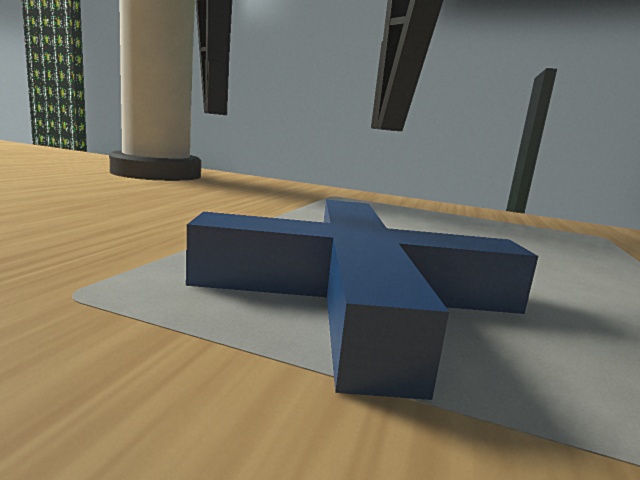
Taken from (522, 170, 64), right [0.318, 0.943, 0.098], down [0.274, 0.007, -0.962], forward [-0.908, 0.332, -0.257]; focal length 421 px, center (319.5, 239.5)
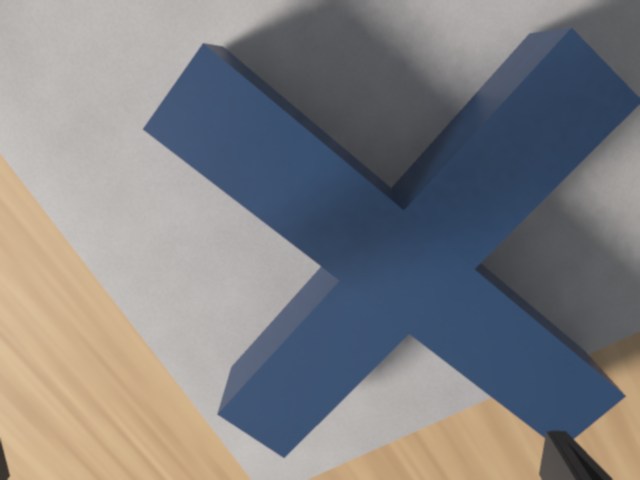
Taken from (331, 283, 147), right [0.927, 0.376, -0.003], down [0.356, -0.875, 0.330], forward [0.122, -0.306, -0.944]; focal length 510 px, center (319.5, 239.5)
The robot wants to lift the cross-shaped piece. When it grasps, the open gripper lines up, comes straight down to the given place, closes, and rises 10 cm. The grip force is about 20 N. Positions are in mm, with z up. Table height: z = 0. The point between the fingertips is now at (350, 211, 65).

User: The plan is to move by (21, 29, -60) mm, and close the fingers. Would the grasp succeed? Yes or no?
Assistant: Yes

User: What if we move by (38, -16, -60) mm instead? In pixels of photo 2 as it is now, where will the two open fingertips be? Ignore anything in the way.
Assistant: (217, 392) and (543, 391)

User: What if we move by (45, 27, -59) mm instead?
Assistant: (284, 294) and (638, 292)

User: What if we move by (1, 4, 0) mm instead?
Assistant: (16, 442) and (558, 440)
